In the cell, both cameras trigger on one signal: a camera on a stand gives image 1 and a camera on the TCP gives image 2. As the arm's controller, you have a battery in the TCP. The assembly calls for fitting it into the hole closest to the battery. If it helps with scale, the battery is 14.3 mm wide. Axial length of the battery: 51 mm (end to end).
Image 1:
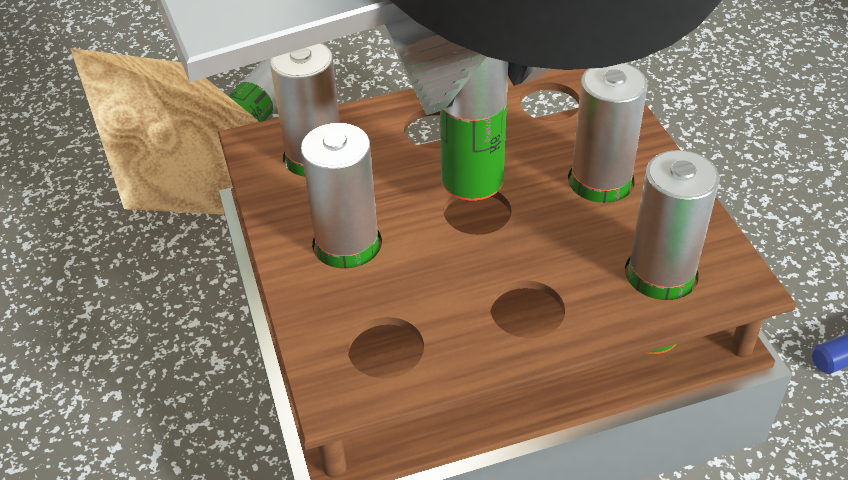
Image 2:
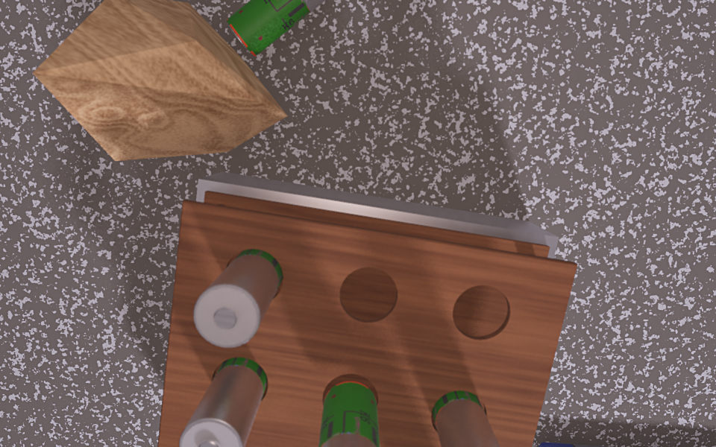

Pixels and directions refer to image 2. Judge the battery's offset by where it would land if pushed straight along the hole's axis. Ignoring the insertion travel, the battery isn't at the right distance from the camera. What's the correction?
Move it farther from the camera.

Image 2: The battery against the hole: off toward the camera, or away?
toward the camera
